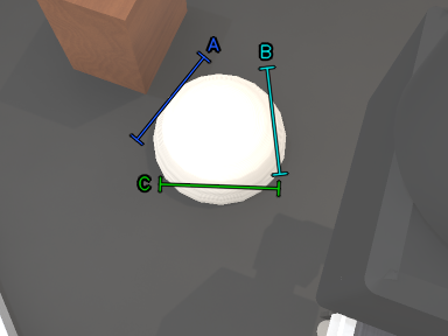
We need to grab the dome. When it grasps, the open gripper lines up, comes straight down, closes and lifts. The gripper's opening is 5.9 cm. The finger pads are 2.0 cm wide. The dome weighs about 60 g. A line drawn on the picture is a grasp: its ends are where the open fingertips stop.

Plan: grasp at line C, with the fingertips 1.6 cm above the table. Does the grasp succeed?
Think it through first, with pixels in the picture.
Open fingertips: (160, 184) and (278, 188)
Way in: clear.
The fingers overlap it by 1.4 cm from their tips.
They meet a corner or a slope.
That's too steep for friction to hold.
Answer: No
